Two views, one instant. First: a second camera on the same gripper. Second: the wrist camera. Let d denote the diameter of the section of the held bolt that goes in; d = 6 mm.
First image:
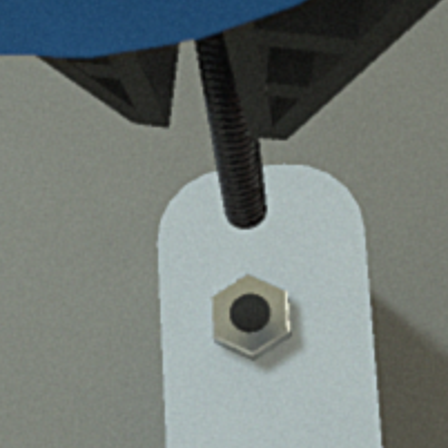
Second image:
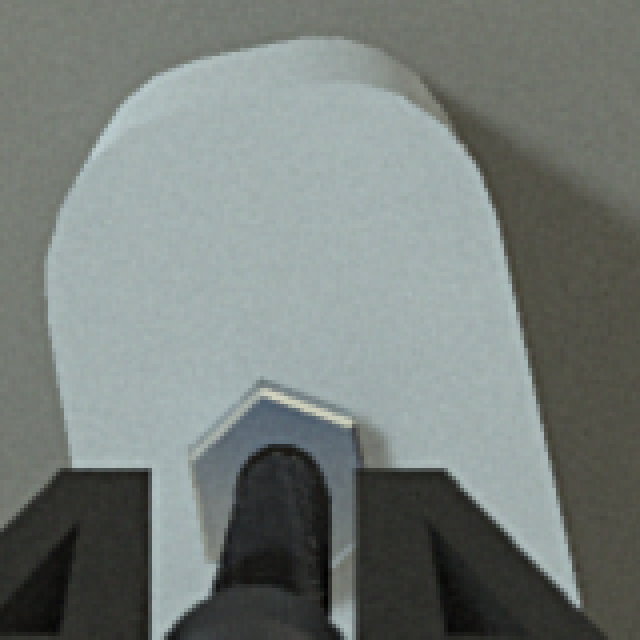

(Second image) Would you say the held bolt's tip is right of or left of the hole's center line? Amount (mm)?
Right, 0.1 mm
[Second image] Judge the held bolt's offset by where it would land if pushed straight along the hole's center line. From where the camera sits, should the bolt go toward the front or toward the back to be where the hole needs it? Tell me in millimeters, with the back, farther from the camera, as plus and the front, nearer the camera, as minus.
+5.7 mm
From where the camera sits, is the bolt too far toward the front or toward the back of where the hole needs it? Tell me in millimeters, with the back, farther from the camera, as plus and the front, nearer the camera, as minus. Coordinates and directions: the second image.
-5.7 mm
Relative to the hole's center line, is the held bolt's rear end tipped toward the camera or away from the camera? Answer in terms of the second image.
Toward
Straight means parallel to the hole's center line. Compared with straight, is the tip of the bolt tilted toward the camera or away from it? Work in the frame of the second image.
The tip is tilted 7° away from the camera.
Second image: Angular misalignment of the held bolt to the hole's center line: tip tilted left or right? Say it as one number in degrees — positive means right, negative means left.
2
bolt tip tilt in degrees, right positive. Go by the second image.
2
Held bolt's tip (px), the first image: (246, 212)
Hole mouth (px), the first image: (250, 313)
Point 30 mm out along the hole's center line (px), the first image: (233, 215)
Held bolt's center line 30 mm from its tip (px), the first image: (221, 45)
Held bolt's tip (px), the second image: (283, 507)
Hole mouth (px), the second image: (281, 493)
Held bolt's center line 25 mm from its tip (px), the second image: (267, 626)
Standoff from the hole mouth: 20.5 mm
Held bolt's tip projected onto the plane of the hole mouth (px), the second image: (282, 404)
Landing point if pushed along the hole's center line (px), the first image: (255, 278)
